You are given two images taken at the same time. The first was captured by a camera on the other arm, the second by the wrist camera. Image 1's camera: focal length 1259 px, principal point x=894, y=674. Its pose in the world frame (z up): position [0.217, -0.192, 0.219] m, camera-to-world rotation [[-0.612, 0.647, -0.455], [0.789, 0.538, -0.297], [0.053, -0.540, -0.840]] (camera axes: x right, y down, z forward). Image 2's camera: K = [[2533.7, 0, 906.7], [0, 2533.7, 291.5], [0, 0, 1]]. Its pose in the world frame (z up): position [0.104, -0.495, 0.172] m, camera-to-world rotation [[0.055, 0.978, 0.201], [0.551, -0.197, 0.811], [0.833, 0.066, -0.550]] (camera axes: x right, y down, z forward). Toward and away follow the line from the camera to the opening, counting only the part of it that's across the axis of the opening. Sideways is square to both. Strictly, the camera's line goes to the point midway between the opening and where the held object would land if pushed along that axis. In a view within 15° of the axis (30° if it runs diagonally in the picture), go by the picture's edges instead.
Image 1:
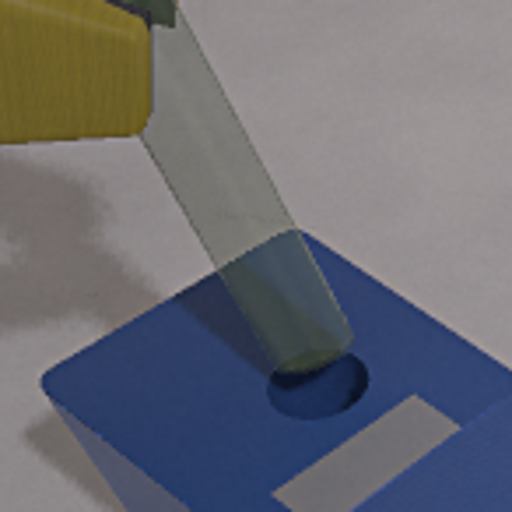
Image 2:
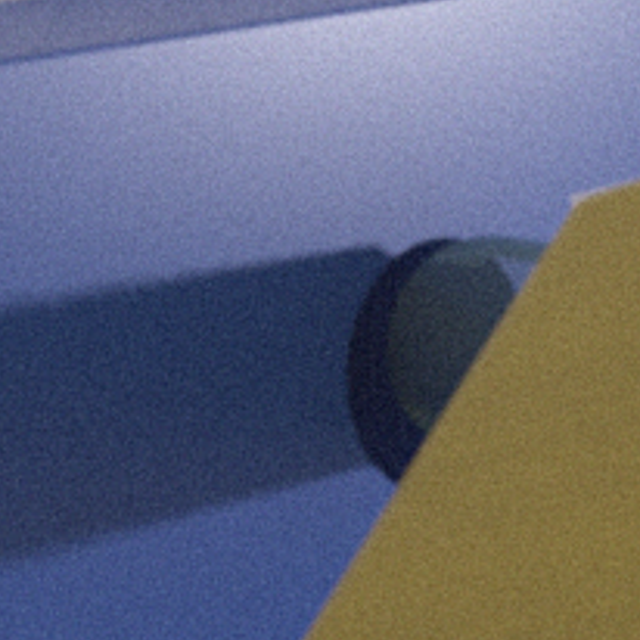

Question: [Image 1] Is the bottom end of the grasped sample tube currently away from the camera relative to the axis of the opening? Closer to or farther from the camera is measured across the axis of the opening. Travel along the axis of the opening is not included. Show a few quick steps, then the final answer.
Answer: Image 1: tip at x=317, y=356, opening at x=318, y=383
Image 2: tip at x=486, y=343, opening at x=440, y=365
Let g be the gap along the axis, d the offset away from image 1's camera, and s the offset to the right in image 1
s ≈ 1.8 mm
In image 1 it looks 4.4 mm out along the axis: 0.75 g + 0.66 d = 4.4
In image 2 it looks 2.9 mm out along the axis: 0.72 g - 0.69 d + 0.07 s = 2.9
Solving: g = 4.9 mm, d = 1.1 mm
=> Yes

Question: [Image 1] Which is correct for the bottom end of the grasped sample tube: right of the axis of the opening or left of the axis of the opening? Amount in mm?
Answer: Right, 1.8 mm

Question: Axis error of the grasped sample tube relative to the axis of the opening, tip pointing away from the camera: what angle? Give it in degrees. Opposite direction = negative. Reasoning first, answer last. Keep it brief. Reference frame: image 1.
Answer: If it were straight, the grasped sample tube would be seen about 50° from end-on
It's seen about 75° from end-on
Its back end leans 75 - 50 = 25° away from the camera, so its tip points toward the camera
=> -25

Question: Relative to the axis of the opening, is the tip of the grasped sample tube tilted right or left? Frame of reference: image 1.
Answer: Right
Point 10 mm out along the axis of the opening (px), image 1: x=299, y=341
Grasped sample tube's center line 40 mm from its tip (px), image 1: x=189, y=127
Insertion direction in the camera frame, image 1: [-0.05, 0.54, 0.84]
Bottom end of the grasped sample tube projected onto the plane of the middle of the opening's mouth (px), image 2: x=434, y=337
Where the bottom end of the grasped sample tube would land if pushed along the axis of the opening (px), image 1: x=326, y=376
